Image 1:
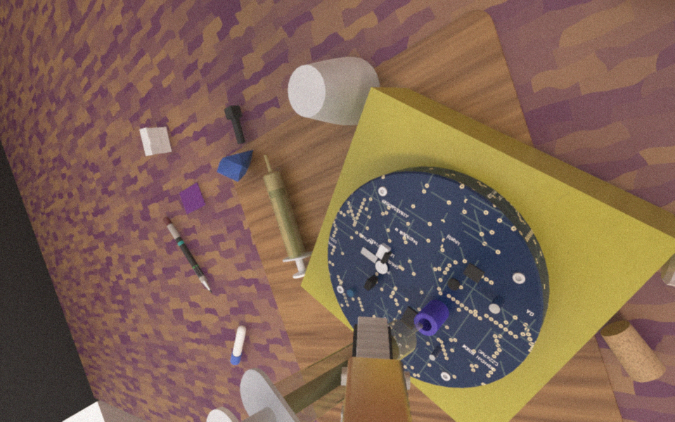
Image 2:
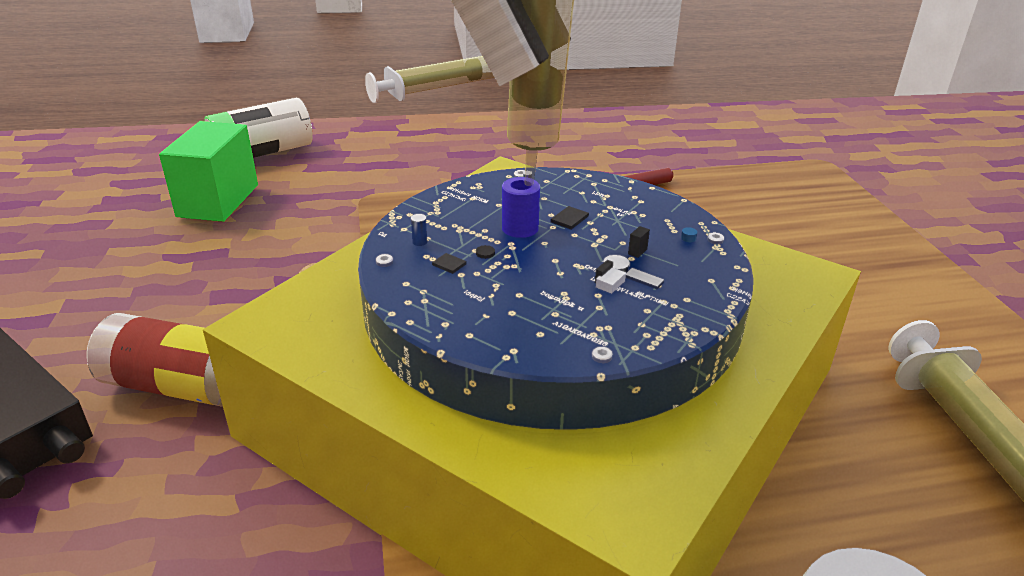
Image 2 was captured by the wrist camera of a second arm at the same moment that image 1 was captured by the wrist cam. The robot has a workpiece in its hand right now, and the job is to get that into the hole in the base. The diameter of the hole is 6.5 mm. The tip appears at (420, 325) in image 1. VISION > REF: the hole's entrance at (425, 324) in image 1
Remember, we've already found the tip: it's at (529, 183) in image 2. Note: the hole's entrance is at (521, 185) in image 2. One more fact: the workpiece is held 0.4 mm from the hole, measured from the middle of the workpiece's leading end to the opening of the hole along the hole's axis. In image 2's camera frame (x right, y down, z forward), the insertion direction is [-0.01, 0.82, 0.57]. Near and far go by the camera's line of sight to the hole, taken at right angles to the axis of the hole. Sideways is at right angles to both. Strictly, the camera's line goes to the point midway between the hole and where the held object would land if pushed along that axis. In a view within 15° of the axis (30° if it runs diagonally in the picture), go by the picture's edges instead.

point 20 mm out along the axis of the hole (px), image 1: (405, 346)
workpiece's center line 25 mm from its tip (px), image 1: (391, 342)
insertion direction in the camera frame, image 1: [0.60, -0.24, 0.76]
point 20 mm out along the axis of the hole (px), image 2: (522, 122)
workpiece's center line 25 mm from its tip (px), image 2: (534, 111)
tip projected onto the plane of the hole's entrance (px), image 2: (529, 184)
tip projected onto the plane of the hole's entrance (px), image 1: (420, 324)

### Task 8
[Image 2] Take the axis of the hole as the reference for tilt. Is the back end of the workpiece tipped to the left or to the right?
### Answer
right

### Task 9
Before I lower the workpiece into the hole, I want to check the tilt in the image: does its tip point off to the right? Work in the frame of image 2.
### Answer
No

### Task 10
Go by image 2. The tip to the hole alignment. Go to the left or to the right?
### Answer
left

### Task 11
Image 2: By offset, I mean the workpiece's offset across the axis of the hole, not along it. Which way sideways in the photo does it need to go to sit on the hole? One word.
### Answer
left

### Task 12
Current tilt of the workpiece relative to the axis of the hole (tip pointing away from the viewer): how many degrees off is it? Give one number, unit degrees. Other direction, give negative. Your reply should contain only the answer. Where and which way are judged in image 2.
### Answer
+10

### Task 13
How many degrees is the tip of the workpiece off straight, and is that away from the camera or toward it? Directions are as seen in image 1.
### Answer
6°, away from the camera
